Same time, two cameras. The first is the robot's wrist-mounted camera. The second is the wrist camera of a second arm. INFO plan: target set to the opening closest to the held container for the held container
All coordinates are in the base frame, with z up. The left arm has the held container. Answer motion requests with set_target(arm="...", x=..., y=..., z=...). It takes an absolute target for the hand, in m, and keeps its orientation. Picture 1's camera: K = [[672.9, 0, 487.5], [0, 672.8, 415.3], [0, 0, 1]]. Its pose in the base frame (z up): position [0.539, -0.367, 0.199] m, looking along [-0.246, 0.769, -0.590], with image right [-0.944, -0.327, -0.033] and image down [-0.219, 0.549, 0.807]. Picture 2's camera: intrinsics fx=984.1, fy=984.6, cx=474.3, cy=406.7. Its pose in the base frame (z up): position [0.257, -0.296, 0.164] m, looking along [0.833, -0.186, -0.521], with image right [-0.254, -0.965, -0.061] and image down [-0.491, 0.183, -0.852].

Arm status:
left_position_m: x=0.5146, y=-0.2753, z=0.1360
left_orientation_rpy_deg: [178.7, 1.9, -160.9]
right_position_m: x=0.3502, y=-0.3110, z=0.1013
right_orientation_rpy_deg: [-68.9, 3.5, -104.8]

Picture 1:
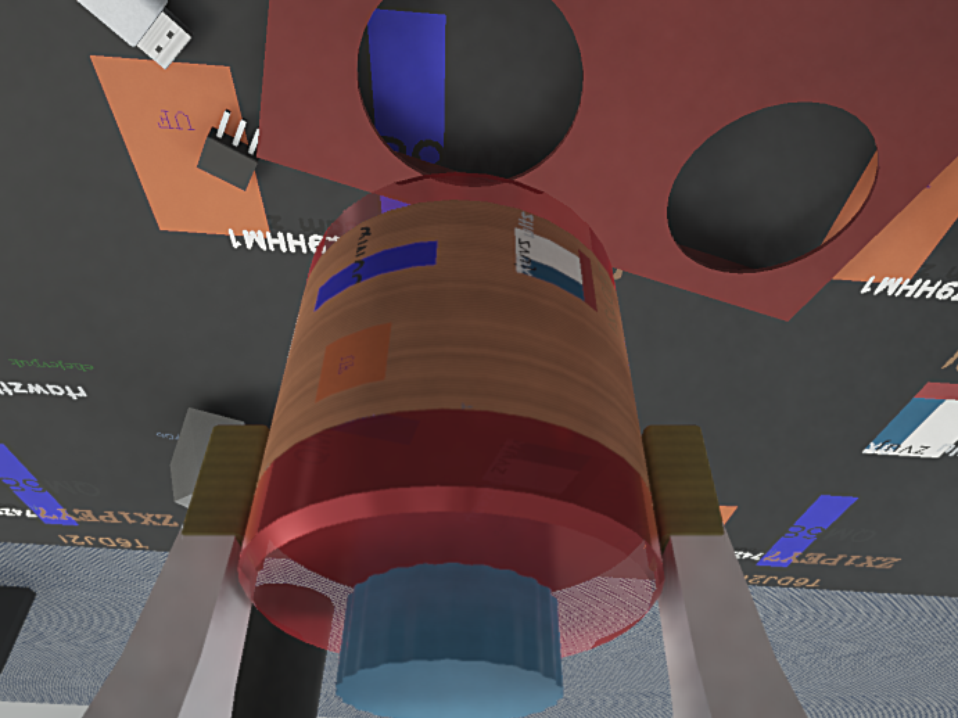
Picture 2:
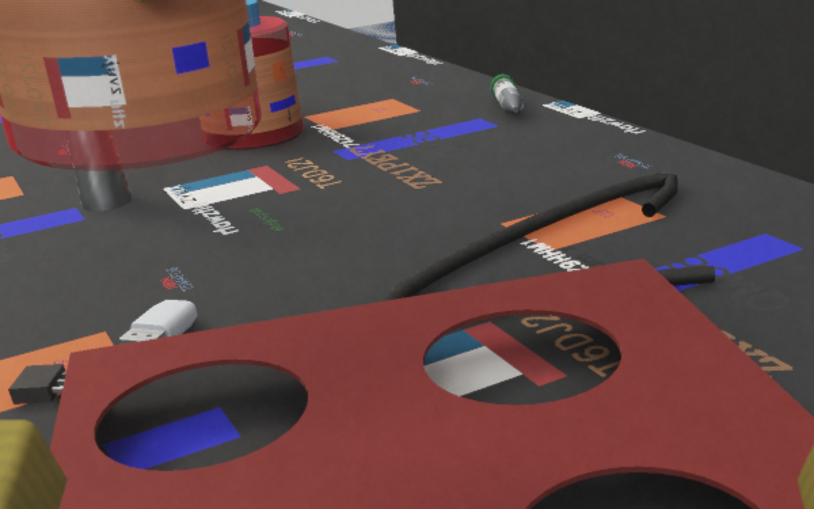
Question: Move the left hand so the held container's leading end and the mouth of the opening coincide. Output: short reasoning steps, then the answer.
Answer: Now at x=0.5146, y=-0.2753, z=0.1360
Move by x=0.0024, y=0.0011, z=-0.0819
x: 0.5146 + 0.0024 = 0.5170
y: -0.2753 + 0.0011 = -0.2742
z: 0.1360 - 0.0819 = 0.0541
=> set_target(arm="left", x=0.5170, y=-0.2742, z=0.0541)
